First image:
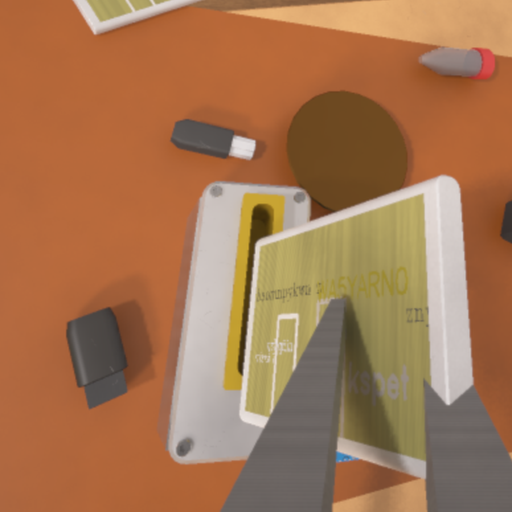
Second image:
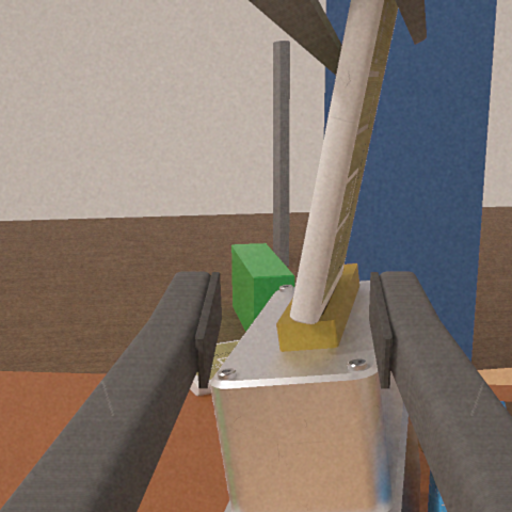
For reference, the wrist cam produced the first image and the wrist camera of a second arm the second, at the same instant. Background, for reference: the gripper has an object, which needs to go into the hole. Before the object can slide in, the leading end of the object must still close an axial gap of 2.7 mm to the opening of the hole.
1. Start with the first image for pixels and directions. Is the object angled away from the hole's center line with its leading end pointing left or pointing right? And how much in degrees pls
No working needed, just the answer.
left, 18°
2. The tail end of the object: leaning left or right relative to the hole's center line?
right
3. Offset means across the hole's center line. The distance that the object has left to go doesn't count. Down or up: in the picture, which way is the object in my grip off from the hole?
down
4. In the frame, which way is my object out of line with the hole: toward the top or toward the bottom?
bottom
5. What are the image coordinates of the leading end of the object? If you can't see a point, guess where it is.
(257, 323)
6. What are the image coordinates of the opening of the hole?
(256, 284)
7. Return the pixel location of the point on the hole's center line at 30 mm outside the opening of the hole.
(264, 277)
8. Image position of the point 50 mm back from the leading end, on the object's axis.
(322, 320)
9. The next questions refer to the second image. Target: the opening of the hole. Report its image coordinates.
(321, 290)
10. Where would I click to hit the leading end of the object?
(318, 293)
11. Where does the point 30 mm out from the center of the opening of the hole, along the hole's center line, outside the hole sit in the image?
(310, 202)
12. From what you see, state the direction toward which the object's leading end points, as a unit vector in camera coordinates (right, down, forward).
[-0.19, 0.94, 0.30]
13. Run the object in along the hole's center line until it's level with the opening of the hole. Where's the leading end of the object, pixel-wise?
(319, 301)
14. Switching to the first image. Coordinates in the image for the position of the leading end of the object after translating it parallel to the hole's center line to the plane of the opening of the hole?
(257, 324)
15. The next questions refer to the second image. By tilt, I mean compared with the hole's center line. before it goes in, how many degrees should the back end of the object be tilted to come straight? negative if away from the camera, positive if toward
-3°
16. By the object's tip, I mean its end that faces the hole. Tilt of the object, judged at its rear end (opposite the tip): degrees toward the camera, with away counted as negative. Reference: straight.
3°
